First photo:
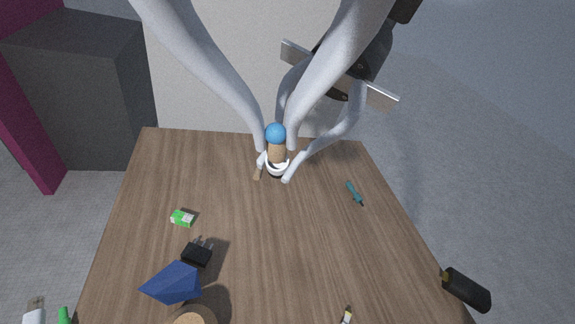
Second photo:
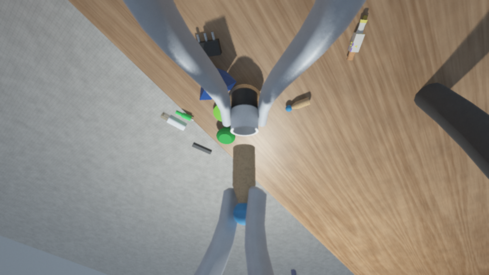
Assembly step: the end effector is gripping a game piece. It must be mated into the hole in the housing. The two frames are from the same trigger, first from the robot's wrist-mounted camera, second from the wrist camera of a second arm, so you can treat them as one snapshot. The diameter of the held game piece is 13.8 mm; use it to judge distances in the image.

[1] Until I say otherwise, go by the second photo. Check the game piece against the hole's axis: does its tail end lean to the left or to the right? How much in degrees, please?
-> 0 deg
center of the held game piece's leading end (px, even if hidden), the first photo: [276, 154]
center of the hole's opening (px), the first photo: [277, 159]
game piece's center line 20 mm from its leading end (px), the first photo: [276, 145]
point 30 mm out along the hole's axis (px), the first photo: [276, 146]
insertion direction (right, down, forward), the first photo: [-0.03, 0.27, 0.96]
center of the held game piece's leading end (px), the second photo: [244, 146]
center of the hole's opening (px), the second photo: [244, 131]
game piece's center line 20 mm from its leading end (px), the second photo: [244, 178]
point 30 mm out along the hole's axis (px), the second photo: [244, 177]
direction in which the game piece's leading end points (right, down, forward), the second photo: [0.00, -0.94, 0.33]
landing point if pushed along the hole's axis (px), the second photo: [244, 131]
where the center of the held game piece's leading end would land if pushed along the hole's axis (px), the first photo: [277, 159]

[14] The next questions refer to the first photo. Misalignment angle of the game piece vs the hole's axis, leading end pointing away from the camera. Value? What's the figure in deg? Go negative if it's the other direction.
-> 0

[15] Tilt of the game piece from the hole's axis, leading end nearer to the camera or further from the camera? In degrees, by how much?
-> 0 deg
